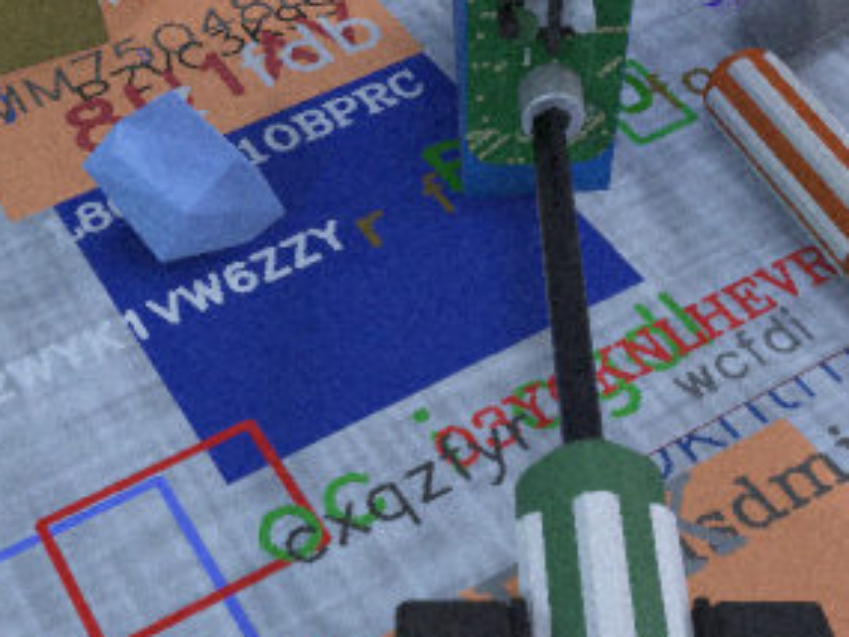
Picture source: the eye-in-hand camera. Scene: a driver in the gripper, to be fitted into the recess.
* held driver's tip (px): x=546, y=122
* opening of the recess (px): x=553, y=121
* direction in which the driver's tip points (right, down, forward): [-0.01, -0.83, 0.56]
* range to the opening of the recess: 20.0 cm
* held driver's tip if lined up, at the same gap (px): x=554, y=126
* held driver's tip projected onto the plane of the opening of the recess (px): x=546, y=117
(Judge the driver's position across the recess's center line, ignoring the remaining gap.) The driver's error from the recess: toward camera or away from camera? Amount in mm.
Toward camera, 0.9 mm.
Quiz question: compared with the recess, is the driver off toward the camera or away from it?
Toward it
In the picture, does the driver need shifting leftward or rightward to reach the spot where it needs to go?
It needs shifting rightward.
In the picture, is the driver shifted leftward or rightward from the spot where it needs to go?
It's shifted leftward.
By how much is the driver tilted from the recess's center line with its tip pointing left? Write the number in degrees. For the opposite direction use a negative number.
0
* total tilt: 0 degrees
